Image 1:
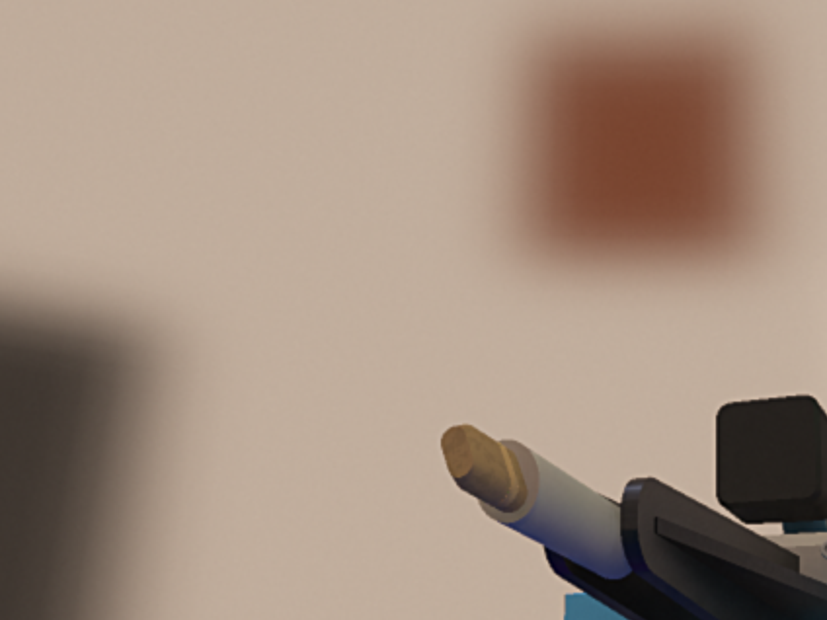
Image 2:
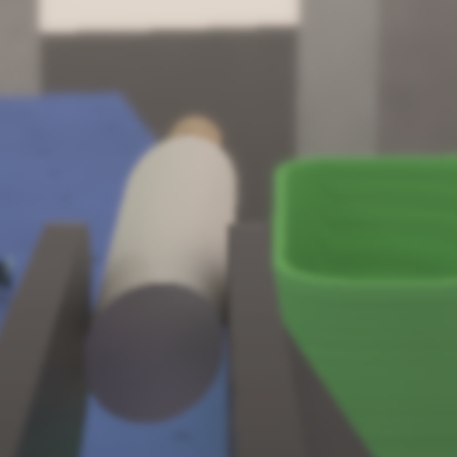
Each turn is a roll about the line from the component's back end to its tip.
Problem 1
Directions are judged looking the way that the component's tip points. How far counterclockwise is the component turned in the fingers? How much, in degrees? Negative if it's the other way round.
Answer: -24
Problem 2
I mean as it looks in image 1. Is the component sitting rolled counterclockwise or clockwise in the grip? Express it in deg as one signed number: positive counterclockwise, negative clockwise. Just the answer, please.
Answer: 24
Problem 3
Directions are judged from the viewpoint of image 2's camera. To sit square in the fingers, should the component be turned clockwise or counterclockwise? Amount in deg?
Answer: Counterclockwise, 24 degrees
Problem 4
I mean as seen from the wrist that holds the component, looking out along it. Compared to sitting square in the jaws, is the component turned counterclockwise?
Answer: No
